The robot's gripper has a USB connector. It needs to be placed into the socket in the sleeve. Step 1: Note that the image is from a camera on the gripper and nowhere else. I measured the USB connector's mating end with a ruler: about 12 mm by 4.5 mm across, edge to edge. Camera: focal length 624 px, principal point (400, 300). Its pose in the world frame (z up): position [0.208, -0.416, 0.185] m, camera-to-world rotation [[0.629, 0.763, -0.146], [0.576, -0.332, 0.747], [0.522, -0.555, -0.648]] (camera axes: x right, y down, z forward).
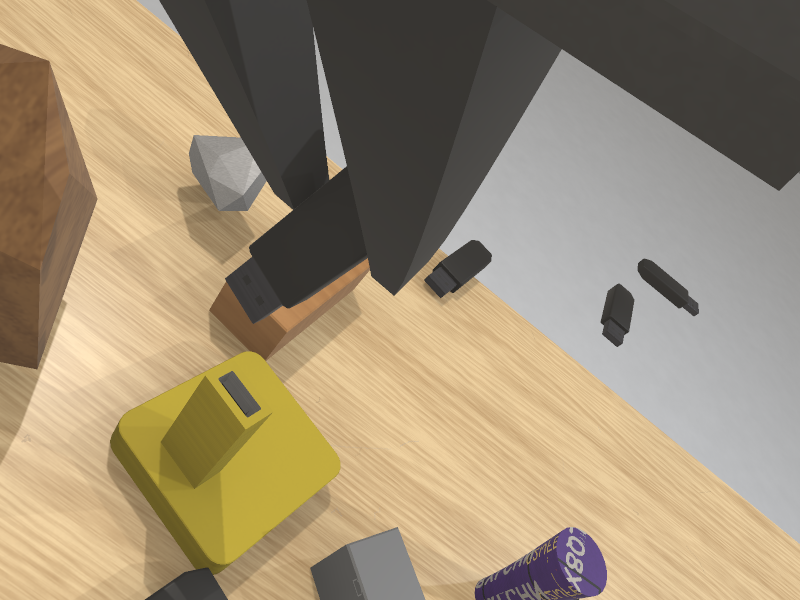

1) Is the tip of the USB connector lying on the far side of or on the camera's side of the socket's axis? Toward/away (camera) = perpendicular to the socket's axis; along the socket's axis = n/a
far side
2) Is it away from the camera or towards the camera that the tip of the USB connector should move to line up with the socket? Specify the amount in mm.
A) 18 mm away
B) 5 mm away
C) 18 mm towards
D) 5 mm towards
D
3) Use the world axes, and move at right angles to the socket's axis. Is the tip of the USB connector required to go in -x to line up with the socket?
no
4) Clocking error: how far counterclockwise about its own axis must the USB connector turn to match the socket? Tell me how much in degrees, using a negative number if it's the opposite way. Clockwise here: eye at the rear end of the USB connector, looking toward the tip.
-2
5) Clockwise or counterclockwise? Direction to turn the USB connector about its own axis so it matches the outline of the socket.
clockwise
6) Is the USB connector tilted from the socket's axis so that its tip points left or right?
left
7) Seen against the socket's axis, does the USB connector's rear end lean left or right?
right
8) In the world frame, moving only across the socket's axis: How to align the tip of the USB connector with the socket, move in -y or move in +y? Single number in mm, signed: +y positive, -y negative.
0
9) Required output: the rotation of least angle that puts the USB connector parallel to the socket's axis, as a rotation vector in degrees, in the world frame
[10, -11, 0]
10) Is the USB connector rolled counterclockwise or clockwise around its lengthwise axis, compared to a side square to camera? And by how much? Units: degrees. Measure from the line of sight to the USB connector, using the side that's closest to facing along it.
10° clockwise
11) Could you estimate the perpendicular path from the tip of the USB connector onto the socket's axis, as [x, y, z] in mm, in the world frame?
[13.0, -0.2, 0.0]
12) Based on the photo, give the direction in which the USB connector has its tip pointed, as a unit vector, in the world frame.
[-0.20, -0.17, -0.97]
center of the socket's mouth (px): (239, 393)
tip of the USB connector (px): (244, 298)
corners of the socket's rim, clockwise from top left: (217, 378), (232, 370), (261, 408), (247, 418)
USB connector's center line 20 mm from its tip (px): (301, 256)
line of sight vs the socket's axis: 34°
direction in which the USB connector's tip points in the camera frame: [-0.72, 0.44, 0.53]
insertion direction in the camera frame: [-0.52, 0.55, 0.65]
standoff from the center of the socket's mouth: 24 mm
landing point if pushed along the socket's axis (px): (209, 352)
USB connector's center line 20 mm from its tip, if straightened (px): (279, 244)
